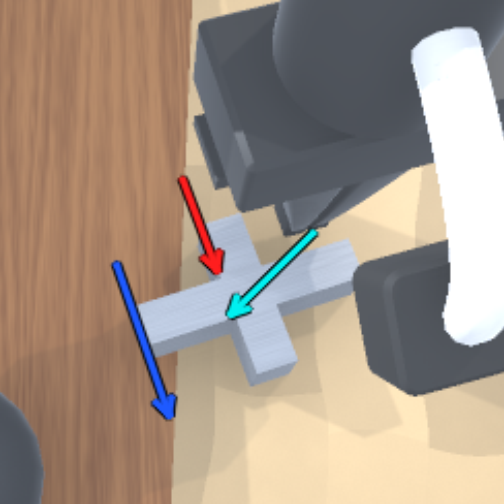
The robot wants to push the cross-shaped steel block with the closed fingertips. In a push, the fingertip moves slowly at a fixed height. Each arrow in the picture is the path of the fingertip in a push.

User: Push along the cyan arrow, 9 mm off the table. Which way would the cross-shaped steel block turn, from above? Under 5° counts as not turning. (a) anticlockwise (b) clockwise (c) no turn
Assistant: c
